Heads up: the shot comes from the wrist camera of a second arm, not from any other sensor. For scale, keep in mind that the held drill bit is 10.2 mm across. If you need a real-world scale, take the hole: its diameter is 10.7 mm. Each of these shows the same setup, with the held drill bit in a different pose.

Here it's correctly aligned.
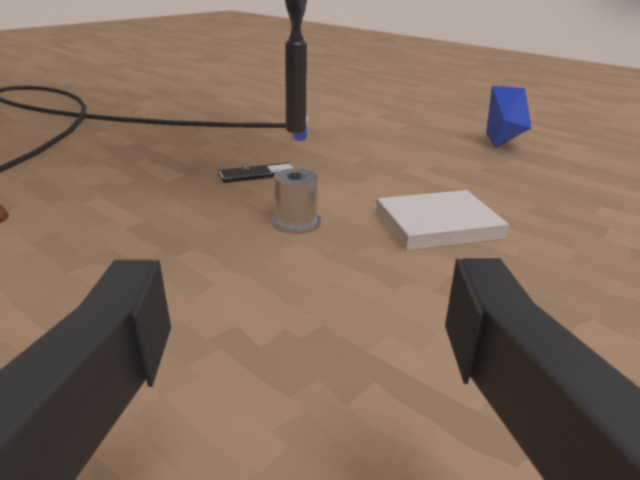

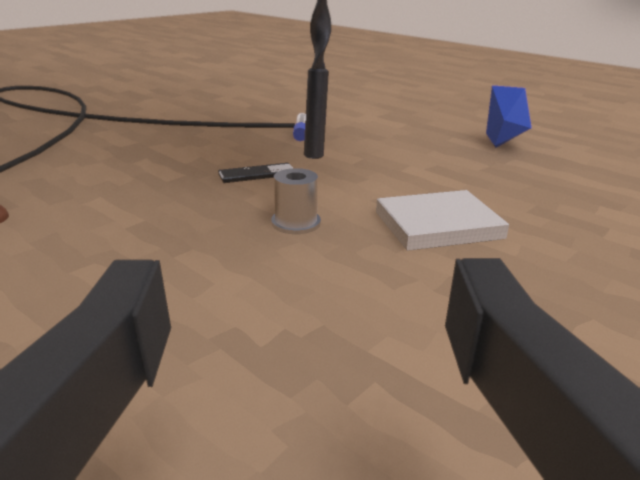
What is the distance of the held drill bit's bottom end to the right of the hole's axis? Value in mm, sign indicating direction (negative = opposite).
8.9

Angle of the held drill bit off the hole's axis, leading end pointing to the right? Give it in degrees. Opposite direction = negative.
-2.4

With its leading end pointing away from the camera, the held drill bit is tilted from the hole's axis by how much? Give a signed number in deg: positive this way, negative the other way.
-8.5
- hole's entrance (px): (296, 176)
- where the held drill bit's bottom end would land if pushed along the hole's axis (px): (313, 178)
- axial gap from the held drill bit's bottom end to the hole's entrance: 11.6 mm

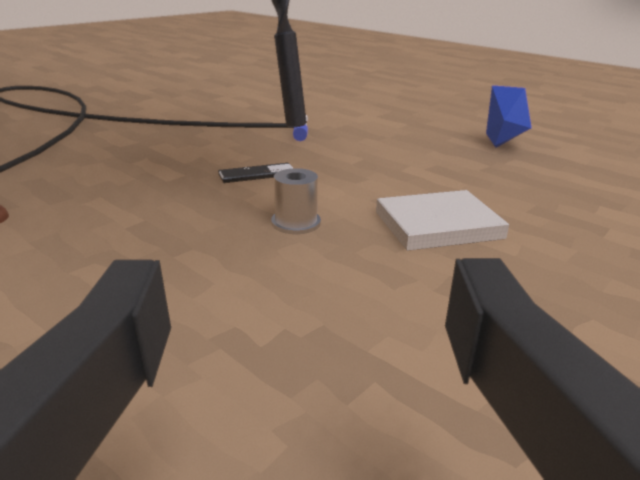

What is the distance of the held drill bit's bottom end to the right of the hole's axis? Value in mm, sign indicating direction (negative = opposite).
0.3

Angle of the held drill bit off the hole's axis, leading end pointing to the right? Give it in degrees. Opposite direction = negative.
7.2

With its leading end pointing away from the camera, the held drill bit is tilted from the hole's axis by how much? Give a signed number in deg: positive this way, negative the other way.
-6.9
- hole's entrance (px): (296, 176)
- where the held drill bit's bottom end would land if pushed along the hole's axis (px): (296, 181)
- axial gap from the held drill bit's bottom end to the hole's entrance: 28.8 mm

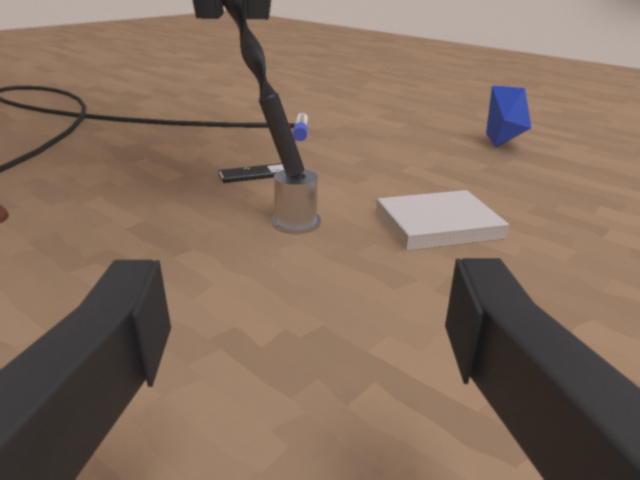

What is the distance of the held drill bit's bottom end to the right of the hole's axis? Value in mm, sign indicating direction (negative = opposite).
0.0

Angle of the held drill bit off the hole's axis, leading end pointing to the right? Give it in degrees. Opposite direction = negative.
18.7
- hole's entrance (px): (296, 176)
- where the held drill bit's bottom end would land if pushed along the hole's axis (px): (296, 176)
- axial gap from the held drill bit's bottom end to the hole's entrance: 1.5 mm

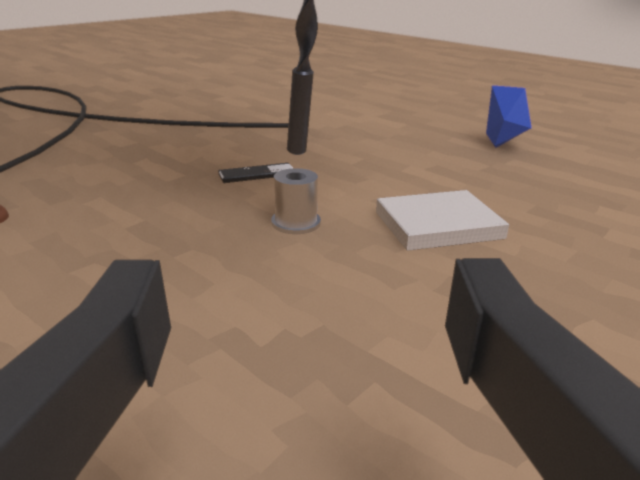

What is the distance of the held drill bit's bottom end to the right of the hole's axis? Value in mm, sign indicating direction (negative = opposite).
0.2

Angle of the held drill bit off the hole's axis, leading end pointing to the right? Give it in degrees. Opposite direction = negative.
-4.3

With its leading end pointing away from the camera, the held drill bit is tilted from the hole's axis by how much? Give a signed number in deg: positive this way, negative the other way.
7.1
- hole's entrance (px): (296, 176)
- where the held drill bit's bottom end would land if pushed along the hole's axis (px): (296, 173)
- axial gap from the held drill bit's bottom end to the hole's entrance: 12.3 mm

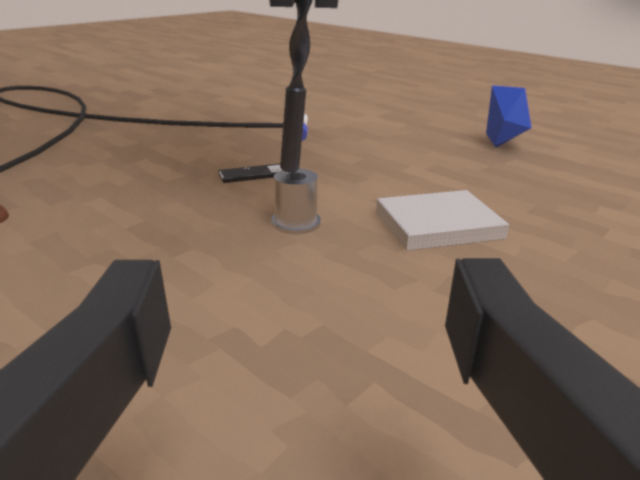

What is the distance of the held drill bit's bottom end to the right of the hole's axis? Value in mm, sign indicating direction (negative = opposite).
-3.4

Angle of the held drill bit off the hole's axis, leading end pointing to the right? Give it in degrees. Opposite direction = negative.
-4.8

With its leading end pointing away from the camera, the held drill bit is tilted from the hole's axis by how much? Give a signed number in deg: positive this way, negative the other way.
-1.3
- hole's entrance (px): (296, 176)
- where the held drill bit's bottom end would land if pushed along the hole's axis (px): (289, 173)
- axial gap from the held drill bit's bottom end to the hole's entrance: 2.3 mm

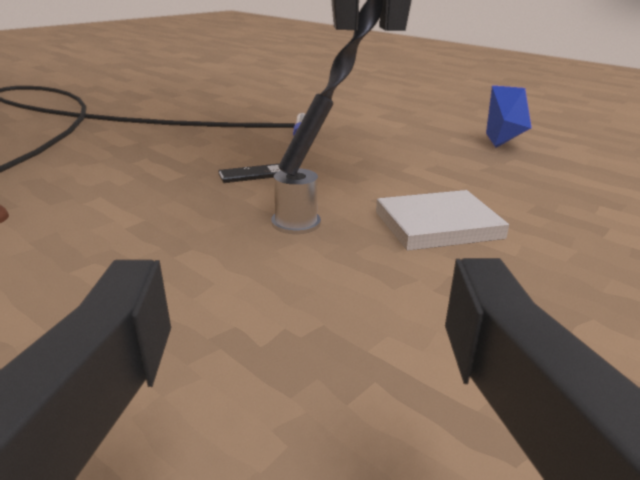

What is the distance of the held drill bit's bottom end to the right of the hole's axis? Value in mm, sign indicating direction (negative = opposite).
-5.2

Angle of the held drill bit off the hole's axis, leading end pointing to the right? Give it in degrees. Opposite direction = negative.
-28.1

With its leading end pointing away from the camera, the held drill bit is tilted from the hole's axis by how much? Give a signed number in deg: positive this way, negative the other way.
-12.8
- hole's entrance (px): (296, 176)
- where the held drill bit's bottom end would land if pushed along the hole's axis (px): (286, 176)
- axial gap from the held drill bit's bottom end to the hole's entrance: 2.2 mm

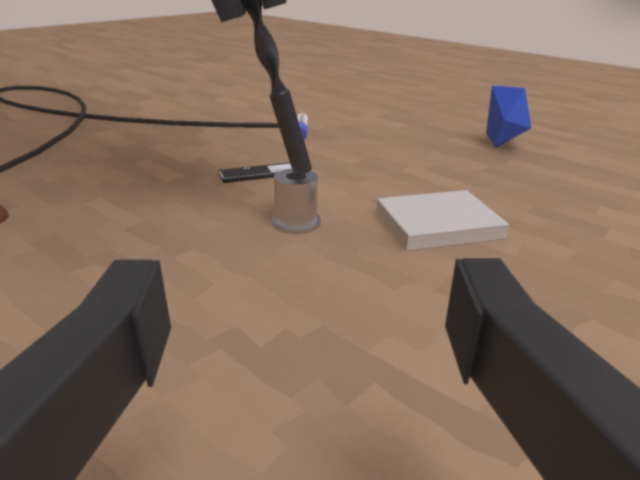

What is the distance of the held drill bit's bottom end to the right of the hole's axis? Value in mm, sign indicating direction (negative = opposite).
3.6

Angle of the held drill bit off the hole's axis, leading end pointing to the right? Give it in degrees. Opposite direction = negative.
16.2

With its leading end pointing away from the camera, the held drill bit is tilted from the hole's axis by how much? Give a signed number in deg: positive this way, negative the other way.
-1.4
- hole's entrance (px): (296, 176)
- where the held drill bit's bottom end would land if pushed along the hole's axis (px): (303, 177)
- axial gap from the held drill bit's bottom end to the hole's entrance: 2.8 mm
